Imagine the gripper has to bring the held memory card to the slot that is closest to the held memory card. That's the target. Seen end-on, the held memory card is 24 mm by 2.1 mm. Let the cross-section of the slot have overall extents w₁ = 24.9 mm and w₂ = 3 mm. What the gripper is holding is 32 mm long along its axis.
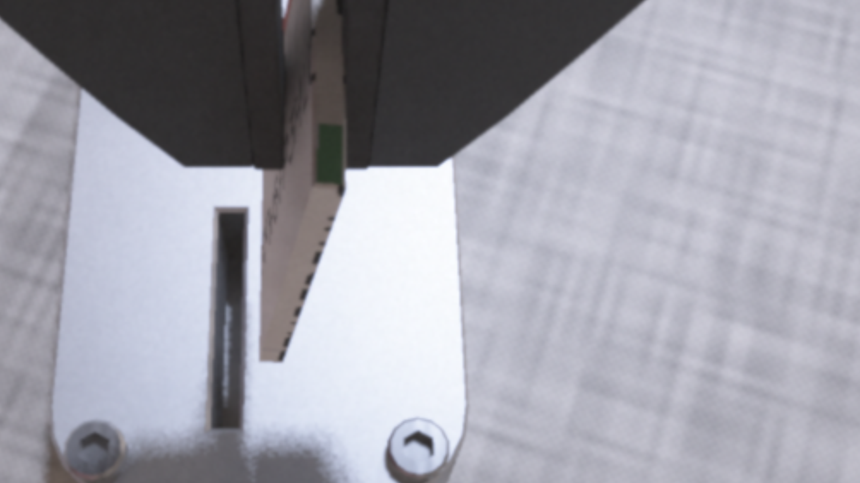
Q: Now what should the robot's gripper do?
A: Swing the held memory card's rear end 9° left, pivoting on its bottom. Shift the held memory card 5.6 mm left and 1.6 mm away from the camera. Then guide it straight in.
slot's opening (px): [227, 314]
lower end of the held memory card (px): [272, 237]
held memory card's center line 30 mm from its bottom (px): [323, 40]
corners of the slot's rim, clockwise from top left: [217, 210], [244, 210], [239, 427], [209, 427]
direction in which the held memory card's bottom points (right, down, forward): [-0.14, 0.38, 0.91]
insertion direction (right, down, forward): [0.02, 0.39, 0.92]
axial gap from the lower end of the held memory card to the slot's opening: 19.8 mm
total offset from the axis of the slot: 5.8 mm
